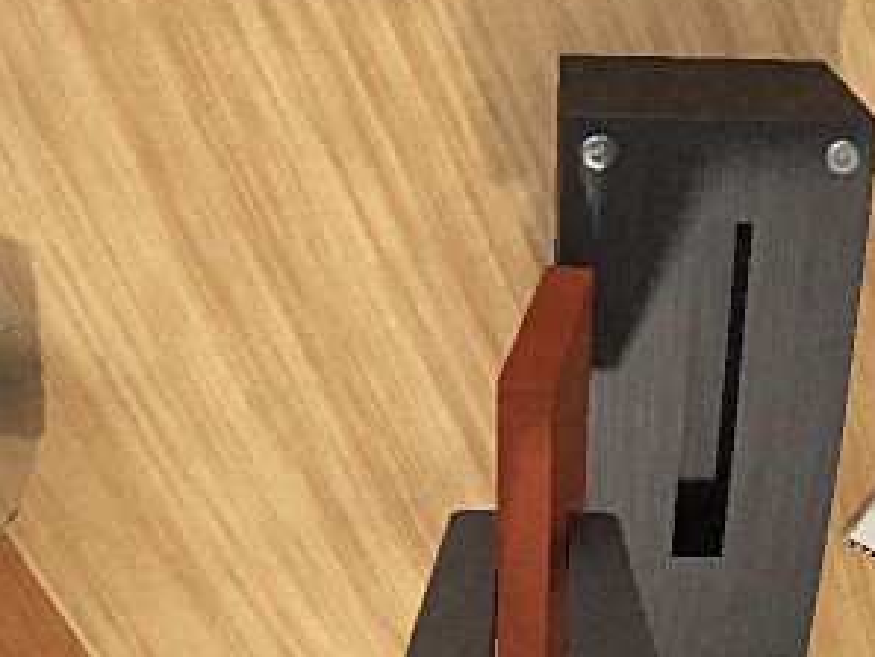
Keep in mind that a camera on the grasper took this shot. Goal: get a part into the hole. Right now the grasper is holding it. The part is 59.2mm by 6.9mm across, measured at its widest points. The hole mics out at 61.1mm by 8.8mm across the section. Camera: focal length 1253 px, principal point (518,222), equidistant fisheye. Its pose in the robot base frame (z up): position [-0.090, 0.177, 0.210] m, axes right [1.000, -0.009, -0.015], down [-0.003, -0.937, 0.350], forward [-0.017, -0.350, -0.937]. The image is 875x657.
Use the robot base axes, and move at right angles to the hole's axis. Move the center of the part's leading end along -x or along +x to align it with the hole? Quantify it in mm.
+x, 23.3 mm
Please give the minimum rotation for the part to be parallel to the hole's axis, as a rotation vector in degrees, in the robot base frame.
[0, 10, 0]
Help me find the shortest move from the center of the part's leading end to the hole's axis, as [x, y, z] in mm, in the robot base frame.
[23.3, 3.1, 0.0]
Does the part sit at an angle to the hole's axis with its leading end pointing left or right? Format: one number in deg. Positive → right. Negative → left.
10
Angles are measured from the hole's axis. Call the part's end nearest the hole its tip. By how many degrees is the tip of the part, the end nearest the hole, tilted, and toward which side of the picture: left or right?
10° to the right
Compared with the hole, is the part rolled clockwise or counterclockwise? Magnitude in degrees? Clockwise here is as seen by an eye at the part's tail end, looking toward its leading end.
0°
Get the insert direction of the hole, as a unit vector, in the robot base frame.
[0.00, 0.00, -1.00]
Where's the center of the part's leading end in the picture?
(565,442)
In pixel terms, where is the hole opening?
(710,401)
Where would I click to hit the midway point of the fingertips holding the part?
(533,527)
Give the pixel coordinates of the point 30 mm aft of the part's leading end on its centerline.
(531,553)
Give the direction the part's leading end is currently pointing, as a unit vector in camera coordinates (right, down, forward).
[0.18, -0.35, 0.92]
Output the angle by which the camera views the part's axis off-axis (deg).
32°
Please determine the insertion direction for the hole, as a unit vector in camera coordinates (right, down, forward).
[0.01, -0.35, 0.94]
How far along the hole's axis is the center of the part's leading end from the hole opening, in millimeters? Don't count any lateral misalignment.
7.2 mm
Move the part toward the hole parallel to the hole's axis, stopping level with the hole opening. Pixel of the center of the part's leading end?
(564,419)
